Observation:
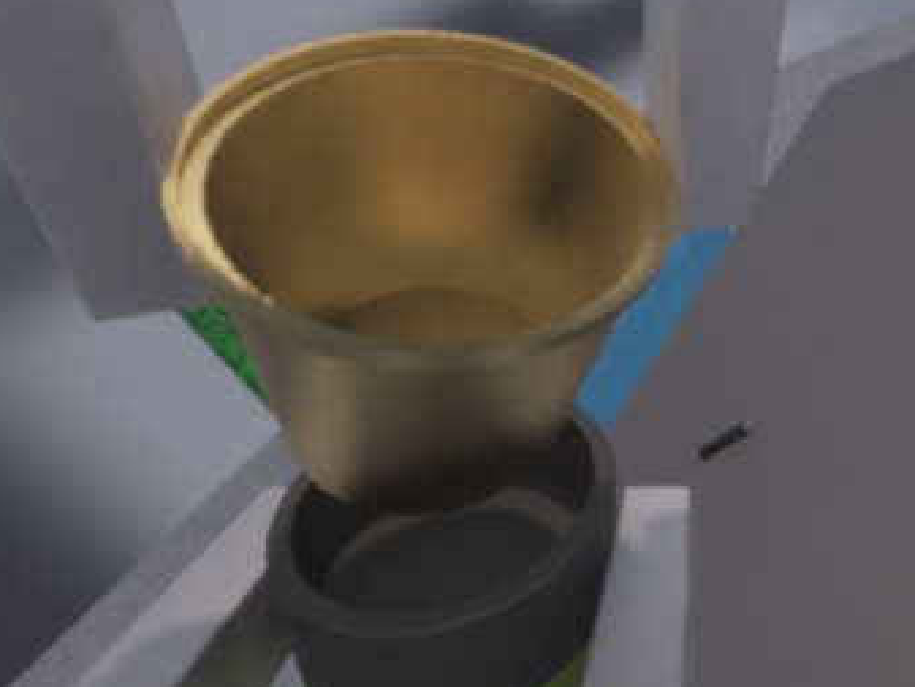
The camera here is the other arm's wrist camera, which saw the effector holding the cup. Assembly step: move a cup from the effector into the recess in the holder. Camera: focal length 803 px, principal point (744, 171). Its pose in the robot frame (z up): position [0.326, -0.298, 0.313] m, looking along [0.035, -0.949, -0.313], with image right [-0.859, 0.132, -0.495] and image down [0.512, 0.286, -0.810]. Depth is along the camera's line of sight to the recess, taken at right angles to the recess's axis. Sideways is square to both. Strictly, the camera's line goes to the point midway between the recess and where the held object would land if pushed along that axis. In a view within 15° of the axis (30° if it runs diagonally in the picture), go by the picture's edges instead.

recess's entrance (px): (450, 485)
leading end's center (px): (433, 386)
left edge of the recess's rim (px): (289, 535)
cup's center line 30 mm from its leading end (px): (447, 214)
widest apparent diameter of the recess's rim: 319 px
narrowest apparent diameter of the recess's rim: 197 px
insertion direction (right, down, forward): [0.00, 0.92, 0.39]
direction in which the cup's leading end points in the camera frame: [-0.28, 0.75, 0.60]
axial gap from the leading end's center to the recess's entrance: 14.0 mm
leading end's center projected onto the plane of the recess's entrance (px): (449, 474)
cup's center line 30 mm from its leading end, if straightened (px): (392, 163)

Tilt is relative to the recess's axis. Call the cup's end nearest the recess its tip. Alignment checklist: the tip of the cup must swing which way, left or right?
right

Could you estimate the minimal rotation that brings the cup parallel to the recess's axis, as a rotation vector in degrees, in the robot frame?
[16, 14, 7]

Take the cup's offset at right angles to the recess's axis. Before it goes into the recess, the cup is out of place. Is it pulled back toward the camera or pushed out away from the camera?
Pushed out

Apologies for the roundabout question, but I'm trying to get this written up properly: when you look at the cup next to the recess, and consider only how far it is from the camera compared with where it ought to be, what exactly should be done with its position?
Move it closer to the camera

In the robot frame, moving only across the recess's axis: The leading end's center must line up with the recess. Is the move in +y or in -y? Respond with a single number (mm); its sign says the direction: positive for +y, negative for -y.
2.1

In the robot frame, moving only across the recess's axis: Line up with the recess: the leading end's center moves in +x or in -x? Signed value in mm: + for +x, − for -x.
-0.3

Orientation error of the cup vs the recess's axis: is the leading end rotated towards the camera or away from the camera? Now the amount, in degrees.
away, 21 deg

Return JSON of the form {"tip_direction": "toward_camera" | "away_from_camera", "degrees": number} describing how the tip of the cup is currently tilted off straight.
{"tip_direction": "away_from_camera", "degrees": 21}
